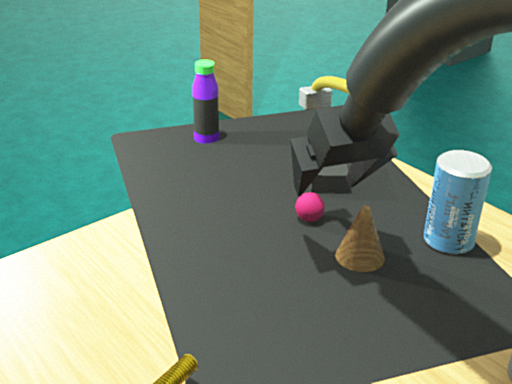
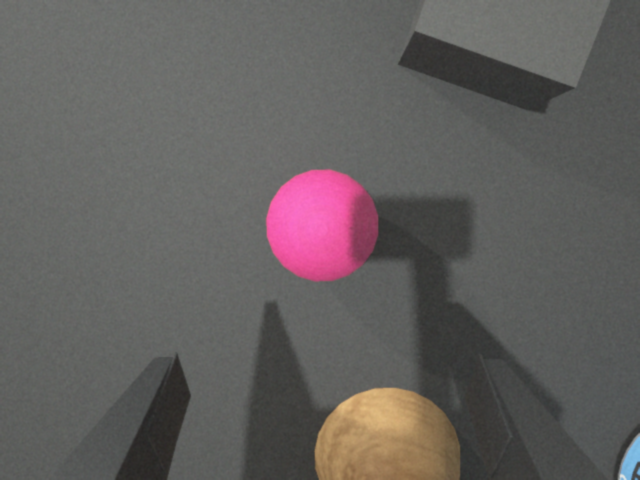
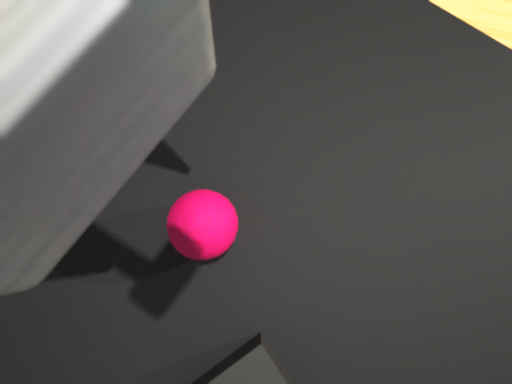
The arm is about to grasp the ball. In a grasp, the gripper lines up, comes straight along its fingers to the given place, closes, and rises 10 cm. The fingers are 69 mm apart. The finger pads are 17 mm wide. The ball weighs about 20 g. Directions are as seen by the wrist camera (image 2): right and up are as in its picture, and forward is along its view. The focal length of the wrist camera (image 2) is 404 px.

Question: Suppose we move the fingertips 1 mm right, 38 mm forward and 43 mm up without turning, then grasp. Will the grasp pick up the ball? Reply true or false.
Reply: true

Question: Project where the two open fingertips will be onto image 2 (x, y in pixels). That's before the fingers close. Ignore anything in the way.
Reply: (225, 208) and (432, 208)

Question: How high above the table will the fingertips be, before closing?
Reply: 30 mm

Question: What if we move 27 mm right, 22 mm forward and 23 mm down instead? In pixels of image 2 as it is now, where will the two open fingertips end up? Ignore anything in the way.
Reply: (299, 425) and (532, 427)

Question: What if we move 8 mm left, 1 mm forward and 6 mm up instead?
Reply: (151, 348) and (435, 349)

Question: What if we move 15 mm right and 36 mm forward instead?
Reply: (266, 338) and (475, 339)
